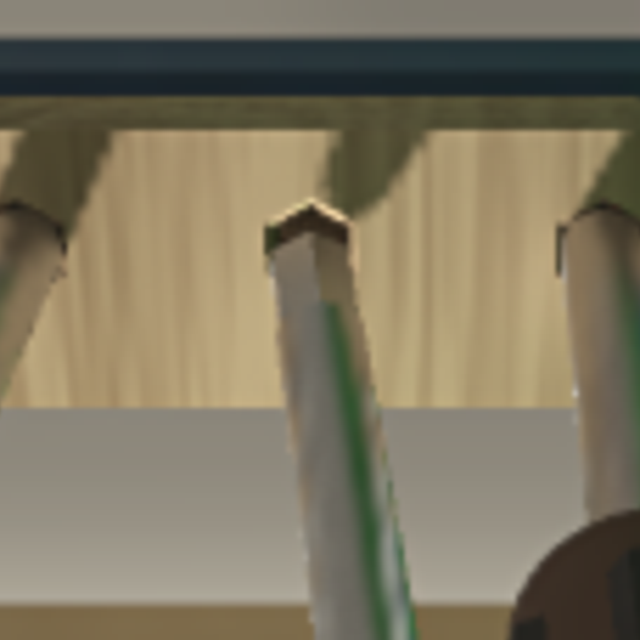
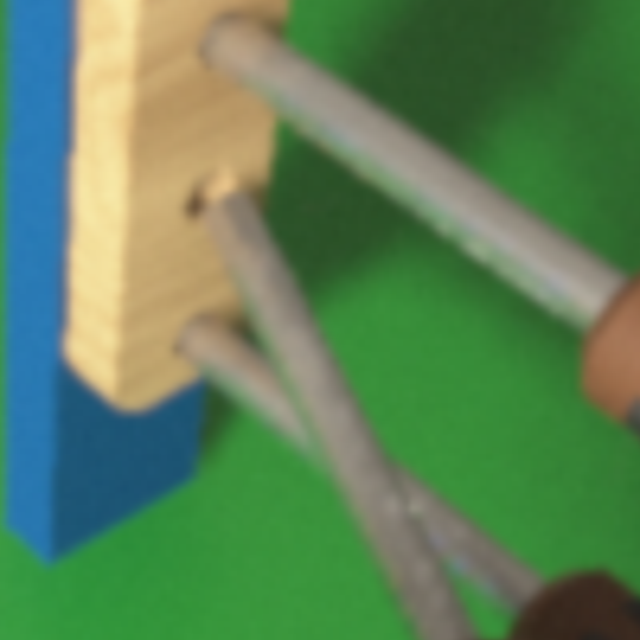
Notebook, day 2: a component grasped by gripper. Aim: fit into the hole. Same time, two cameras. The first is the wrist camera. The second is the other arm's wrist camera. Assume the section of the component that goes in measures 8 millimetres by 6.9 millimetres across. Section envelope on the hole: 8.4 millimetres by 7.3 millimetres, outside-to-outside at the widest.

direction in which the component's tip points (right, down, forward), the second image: [-0.29, -0.80, 0.53]
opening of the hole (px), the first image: [311, 249]
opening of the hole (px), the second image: [209, 196]
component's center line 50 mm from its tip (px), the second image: [369, 490]
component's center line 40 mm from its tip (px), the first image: [359, 591]
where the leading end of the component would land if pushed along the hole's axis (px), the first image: [311, 249]
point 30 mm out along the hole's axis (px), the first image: [289, 383]
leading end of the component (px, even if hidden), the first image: [309, 261]

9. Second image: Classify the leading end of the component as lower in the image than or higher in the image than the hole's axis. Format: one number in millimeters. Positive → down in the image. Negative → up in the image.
0
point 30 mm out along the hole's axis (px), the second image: [361, 310]
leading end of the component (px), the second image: [225, 207]
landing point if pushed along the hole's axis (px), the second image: [210, 195]

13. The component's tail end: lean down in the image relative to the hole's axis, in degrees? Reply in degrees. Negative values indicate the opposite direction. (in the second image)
20.4

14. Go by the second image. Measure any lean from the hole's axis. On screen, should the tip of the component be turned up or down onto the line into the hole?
down

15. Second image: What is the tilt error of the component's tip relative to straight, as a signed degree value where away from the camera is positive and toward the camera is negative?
+6.3°

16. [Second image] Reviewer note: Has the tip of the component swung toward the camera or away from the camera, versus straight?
The tip has swung 6.3° away from the camera.

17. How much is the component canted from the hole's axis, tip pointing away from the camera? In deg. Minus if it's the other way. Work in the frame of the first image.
-17.9

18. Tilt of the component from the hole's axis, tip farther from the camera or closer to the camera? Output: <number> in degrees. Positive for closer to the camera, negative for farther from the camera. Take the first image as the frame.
17.9
